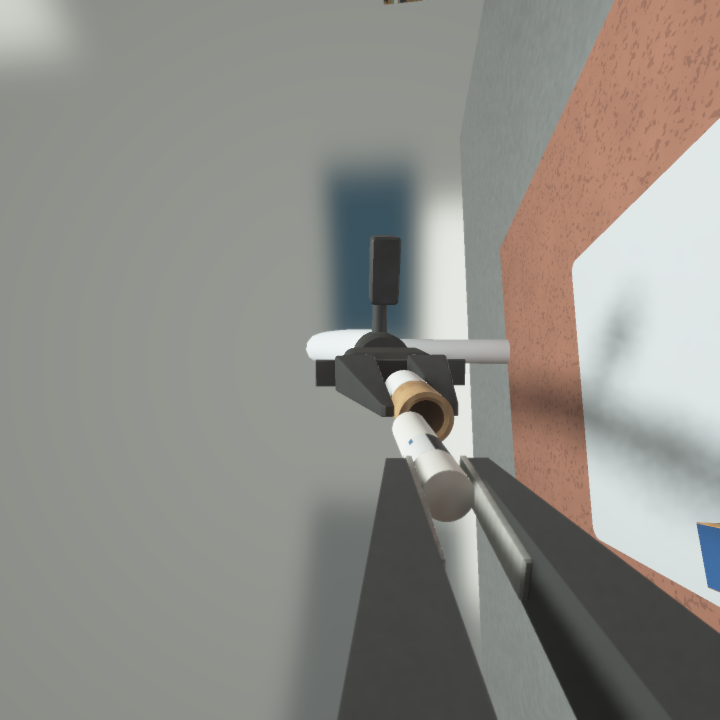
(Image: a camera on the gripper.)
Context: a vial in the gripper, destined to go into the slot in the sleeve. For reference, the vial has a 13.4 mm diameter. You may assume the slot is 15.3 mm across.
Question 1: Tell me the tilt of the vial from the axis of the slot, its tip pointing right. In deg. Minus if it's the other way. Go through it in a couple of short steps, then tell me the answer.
Tip at (409, 427)
50 mm back along its center line: (441, 484)
If it were straight, that would be at (441, 484)
The difference has a component of 0.0 px right
At about 3.8 px/mm, that's 0.0 / 3.8 = 0.0 mm
Its tail end leans asin(0.0 / 50) = 0° that way
Answer: 0
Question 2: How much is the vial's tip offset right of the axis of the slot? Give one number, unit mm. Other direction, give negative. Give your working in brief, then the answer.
Tip at (409, 427), slot at (426, 419)
Gap along the axis ≈ 3.7 mm
Pushed straight in, it lands at (407, 424)
Its miss has a component of 18.6 px left
Scale that way ≈ 2.48 px/mm
Offset = 18.6 / 2.48 = 7.5 mm
Answer: -7.5
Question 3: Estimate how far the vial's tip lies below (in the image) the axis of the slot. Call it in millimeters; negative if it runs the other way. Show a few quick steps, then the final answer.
Tip at (409, 427), slot at (426, 419)
Gap along the axis ≈ 3.7 mm
Pushed straight in, it lands at (407, 424)
Its miss has a component of 5.1 px down in the image
Scale that way ≈ 2.43 px/mm
Offset = 5.1 / 2.43 = 2.1 mm
Answer: 2.1
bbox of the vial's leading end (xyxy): [394, 412, 424, 442]
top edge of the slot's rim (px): (426, 401)
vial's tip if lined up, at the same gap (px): (428, 422)
